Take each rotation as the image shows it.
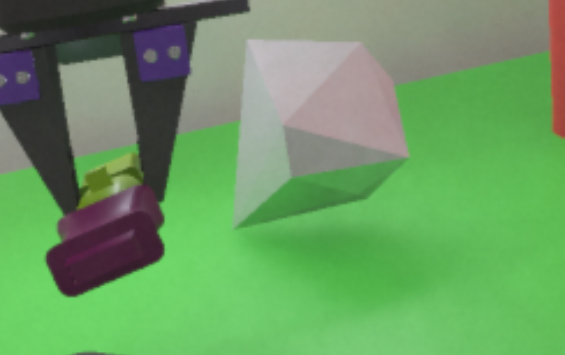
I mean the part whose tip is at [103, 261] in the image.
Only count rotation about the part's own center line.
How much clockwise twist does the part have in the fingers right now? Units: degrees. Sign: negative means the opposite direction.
-15

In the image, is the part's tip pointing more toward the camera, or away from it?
Toward

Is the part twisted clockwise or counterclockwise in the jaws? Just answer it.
Counterclockwise
